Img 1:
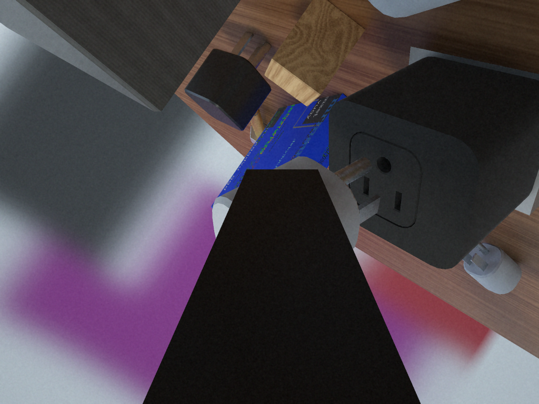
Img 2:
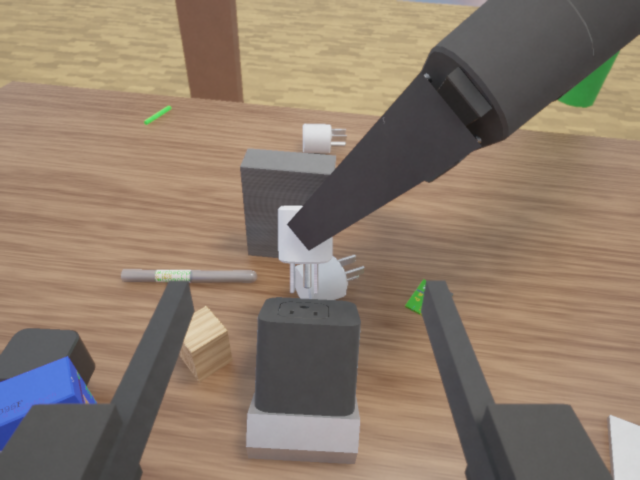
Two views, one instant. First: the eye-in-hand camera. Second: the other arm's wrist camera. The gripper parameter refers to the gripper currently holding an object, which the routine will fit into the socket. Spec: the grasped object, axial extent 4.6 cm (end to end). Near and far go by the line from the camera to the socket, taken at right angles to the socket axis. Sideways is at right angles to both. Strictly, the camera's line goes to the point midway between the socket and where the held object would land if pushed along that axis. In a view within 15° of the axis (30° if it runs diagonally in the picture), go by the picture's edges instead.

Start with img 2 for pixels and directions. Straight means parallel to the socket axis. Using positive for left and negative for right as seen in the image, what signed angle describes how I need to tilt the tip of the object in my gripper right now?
3°
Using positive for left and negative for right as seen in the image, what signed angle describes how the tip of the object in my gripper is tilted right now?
-3°
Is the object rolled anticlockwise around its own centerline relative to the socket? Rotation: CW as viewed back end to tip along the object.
No
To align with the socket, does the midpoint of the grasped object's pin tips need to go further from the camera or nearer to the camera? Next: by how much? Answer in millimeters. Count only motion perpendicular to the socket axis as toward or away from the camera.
Nearer, 5.6 mm
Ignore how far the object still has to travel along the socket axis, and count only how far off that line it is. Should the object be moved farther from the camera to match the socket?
No
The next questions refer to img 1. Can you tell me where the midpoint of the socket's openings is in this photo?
x=381, y=180
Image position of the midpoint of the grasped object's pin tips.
x=364, y=179
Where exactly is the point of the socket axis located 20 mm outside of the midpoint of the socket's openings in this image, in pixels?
x=340, y=209
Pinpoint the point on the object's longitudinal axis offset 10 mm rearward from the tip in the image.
x=340, y=193
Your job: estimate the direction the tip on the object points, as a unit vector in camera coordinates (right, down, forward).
[0.78, -0.43, 0.46]
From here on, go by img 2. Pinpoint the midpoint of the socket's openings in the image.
x=303, y=309
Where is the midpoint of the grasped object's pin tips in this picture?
x=305, y=290
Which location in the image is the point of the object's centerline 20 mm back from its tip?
x=305, y=254
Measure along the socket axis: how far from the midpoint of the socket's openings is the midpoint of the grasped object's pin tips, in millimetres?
9.6 mm
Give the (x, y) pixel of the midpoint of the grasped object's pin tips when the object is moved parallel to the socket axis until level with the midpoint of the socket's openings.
x=304, y=306
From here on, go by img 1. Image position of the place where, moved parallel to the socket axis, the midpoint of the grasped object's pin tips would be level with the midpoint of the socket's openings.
x=384, y=166
